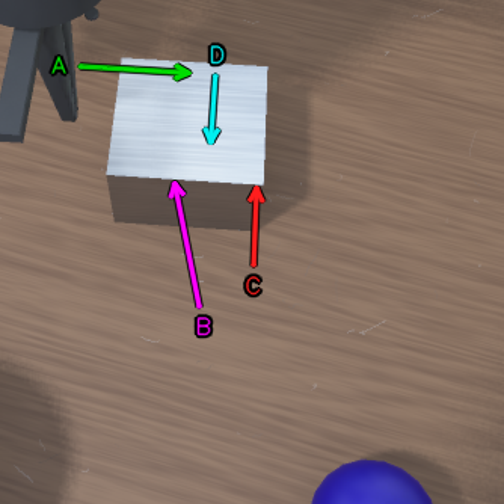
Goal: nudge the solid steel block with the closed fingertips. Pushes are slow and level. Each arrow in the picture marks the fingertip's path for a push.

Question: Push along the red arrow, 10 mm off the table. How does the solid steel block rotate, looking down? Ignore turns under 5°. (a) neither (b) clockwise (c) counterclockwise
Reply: c
